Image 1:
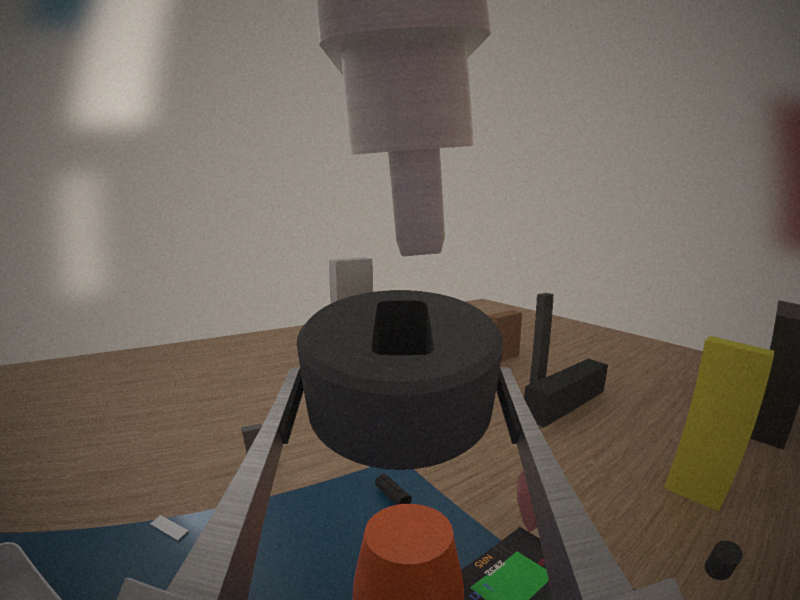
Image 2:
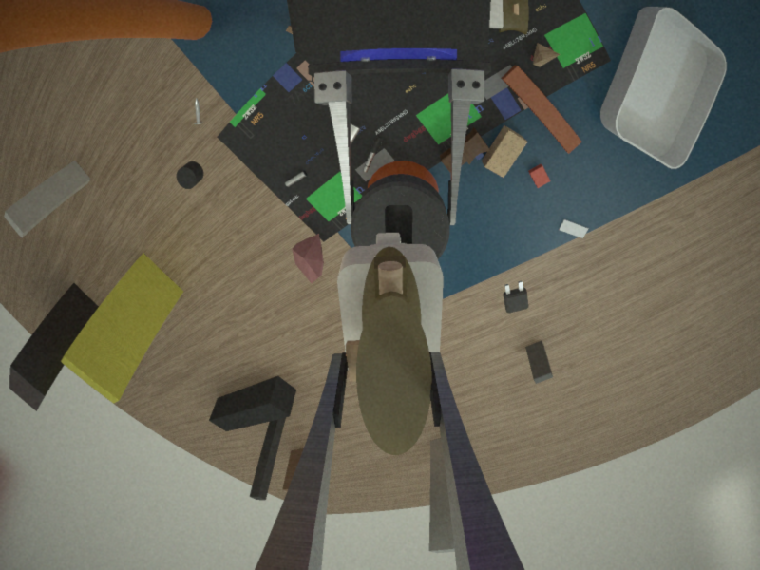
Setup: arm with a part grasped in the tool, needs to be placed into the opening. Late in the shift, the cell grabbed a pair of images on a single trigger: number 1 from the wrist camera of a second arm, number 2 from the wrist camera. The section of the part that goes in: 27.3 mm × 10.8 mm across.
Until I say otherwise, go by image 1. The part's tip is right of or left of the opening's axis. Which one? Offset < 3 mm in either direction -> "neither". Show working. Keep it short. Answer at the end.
Tip at (418, 241), opening at (402, 324)
Gap along the axis ≈ 20.9 mm
Pushed straight in, it lands at (416, 316)
Its miss has a component of 14.3 px right
Scale that way ≈ 3.73 px/mm
Offset = 14.3 / 3.73 = 3.8 mm
Answer: right
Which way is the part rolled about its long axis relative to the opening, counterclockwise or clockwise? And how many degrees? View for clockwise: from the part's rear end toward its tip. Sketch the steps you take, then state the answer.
Across its tip, its midline runs from (399, 243) to (436, 240)
Matched to the opening, that would run from (399, 242) to (436, 240)
So it's rolled about 1° counterclockwise
Answer: 1° counterclockwise
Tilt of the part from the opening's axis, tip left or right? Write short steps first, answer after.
Tip at (418, 241)
50 mm back along its center line: (401, 43)
If it were straight, that would be at (419, 43)
The difference has a component of 17.5 px left
At about 4.23 px/mm, that's 17.5 / 4.23 = 4.1 mm
Its rear end leans asin(4.1 / 50) = 5° that way, so its tip points right
Answer: right
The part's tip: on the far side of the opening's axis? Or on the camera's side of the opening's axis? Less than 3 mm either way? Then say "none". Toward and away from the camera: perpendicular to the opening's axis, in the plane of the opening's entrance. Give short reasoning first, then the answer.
Image 1: tip at (418, 241), opening at (402, 324)
Image 2: tip at (388, 256), opening at (398, 233)
Let g be the gap along the axis, d the offset away from image 1's camera, and s the offset to the right in image 1
s ≈ 3.8 mm
In image 1 it looks 20.9 mm out along the axis: 0.89 g + 0.45 d - 0.01 s = 20.9
In image 2 it looks 12.1 mm out along the axis: 0.34 g + 0.94 d + 0.09 s = 12.1
Solving: g = 21.1 mm, d = 4.9 mm
Answer: far side
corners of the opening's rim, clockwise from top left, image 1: (377, 300), (426, 300), (435, 355), (370, 355)
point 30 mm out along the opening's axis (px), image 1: (402, 209)
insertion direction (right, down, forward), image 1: [0.00, 0.92, 0.39]
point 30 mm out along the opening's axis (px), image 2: (396, 255)
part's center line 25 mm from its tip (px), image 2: (389, 279)
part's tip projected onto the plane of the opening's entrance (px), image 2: (391, 241)
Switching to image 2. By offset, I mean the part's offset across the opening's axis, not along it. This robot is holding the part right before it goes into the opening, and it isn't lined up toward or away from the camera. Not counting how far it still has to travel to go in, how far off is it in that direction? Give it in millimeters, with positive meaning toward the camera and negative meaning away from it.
-5.4 mm
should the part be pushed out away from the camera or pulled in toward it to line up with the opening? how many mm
pulled in toward the camera, 5.4 mm
